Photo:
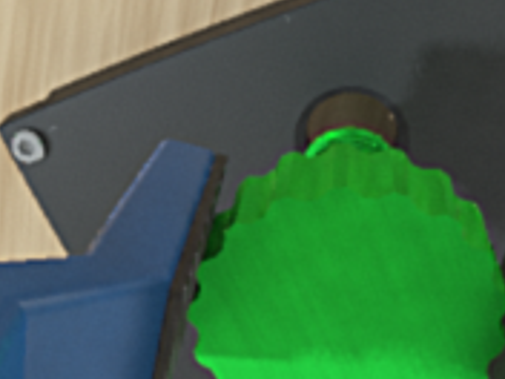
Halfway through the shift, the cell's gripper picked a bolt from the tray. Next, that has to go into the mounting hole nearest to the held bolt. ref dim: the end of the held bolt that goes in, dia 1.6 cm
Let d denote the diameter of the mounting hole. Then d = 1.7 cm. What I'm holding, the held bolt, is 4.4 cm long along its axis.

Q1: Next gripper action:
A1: It's lined up and straight, so guide it straight in.
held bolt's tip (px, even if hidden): [349, 169]
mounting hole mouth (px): [351, 140]
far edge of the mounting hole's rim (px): [351, 182]
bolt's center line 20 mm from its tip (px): [349, 229]
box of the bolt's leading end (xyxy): [306, 129, 392, 207]
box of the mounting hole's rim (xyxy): [304, 96, 398, 182]
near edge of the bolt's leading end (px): [349, 129]
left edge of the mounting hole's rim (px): [304, 141]
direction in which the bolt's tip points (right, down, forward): [-0.02, -0.44, 0.90]
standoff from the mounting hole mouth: 11.9 mm
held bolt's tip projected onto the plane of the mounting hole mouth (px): [349, 140]
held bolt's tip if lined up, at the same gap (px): [351, 169]
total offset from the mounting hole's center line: 0.4 mm
